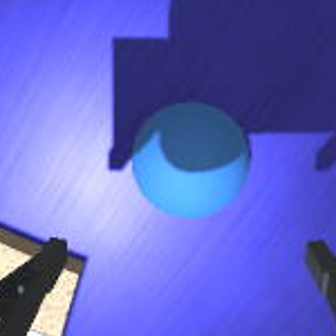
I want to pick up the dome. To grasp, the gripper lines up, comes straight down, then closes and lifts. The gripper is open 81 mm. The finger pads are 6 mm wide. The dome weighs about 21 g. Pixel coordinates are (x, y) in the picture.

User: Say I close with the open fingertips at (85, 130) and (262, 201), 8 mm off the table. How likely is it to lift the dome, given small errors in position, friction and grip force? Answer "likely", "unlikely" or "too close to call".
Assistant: likely
